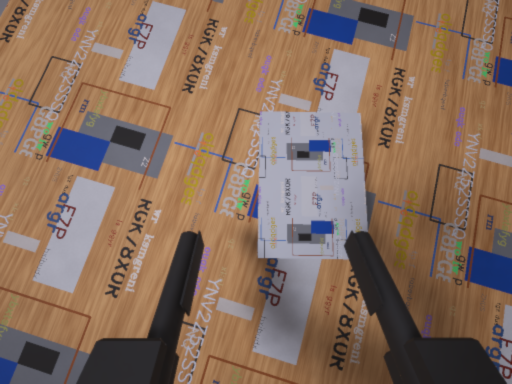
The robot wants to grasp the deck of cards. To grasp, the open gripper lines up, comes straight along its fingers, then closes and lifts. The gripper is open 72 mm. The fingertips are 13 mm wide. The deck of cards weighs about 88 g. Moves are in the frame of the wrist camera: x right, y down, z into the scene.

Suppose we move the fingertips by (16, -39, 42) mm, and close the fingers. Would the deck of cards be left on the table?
Yes

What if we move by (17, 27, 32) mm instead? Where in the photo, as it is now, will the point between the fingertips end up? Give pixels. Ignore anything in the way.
(297, 268)

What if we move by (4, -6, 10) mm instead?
(281, 222)
